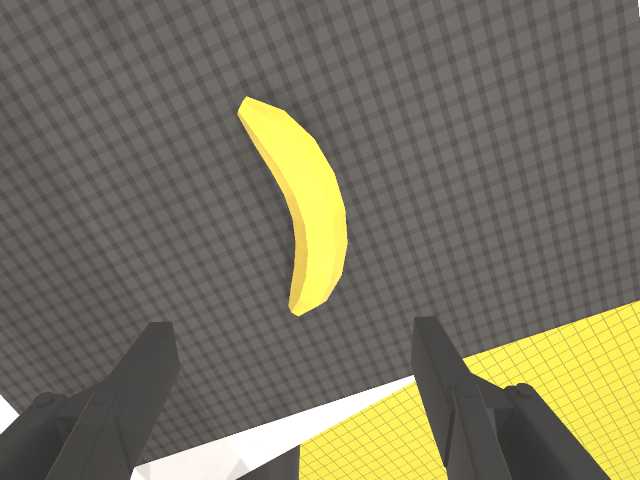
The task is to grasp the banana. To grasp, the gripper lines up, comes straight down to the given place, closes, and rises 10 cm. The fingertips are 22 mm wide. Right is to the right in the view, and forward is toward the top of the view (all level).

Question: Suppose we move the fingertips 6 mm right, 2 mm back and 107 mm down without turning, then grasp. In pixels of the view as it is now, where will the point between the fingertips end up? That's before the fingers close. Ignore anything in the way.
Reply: (313, 238)

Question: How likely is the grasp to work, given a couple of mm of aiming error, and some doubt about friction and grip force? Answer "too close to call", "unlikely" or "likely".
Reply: likely

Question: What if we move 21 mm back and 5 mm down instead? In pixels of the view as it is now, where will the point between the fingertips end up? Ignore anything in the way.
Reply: (296, 381)

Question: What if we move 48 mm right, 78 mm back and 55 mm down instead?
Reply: (387, 397)
